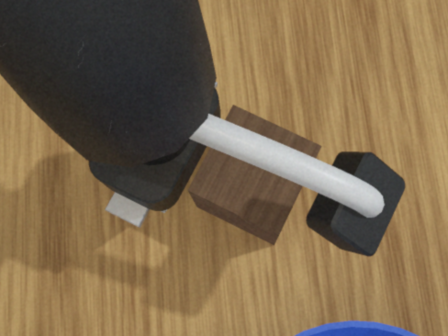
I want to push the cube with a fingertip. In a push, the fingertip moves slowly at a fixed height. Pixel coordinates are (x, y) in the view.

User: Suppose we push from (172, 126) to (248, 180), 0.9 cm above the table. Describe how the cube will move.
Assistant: It slides along with almost no turn.
